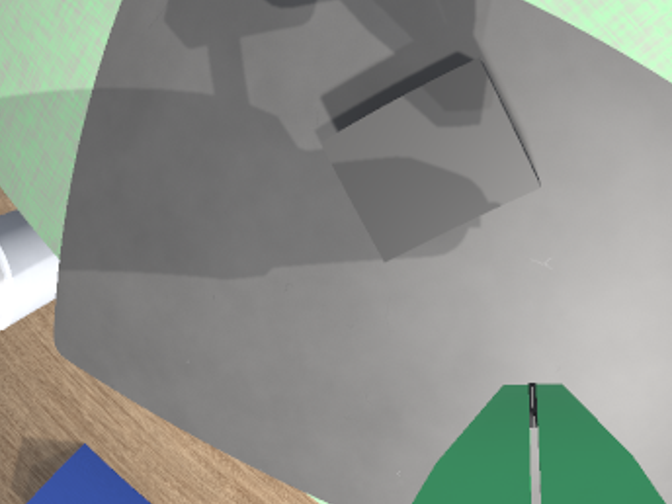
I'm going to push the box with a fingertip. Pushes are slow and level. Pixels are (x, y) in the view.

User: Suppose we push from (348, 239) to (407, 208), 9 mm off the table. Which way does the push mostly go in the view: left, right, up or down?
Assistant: right

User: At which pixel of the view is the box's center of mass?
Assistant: (434, 159)

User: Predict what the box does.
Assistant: It slides, and turns counterclockwise by about 20° (seen from above).
